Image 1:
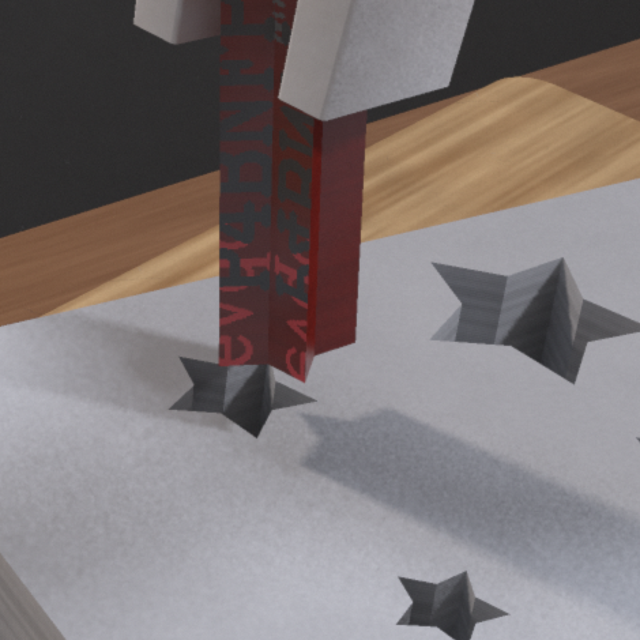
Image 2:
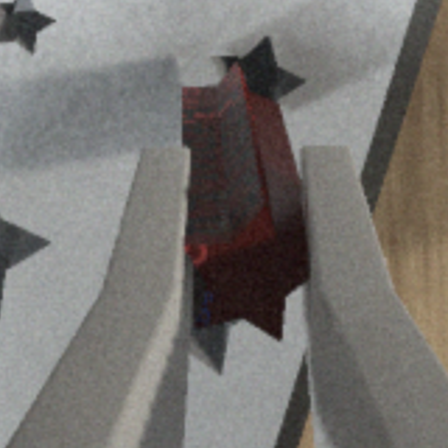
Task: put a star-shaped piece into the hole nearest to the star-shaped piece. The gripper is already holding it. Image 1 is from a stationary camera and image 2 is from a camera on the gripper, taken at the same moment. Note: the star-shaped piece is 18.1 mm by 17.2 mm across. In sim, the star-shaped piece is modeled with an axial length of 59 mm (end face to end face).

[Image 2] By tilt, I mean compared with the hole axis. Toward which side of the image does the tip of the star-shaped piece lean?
Left
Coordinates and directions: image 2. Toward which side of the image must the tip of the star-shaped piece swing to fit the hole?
Right
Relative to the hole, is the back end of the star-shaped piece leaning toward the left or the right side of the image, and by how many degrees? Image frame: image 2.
Toward the right side, 3 degrees
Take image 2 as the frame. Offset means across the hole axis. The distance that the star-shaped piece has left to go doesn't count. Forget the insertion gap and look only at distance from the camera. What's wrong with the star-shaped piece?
Too far from the camera.
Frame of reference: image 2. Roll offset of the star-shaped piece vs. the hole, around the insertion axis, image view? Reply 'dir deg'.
ccw 4
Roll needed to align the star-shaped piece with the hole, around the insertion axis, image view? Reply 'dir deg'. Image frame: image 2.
cw 4
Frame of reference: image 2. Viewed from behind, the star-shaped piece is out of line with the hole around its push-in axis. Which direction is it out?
Counterclockwise
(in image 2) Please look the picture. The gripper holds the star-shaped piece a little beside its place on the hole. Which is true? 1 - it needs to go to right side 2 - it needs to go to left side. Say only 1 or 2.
1
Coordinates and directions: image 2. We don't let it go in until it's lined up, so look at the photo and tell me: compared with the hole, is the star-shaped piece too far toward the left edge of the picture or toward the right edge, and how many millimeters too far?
Toward the left edge, 5.0 mm
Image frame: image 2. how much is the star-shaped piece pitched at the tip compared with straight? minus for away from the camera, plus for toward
-4°
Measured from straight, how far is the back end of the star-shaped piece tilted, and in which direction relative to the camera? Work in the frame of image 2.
4°, toward the camera
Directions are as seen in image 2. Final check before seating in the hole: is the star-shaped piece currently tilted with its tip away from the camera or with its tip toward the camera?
It is tilted with its tip 4° away from the camera.
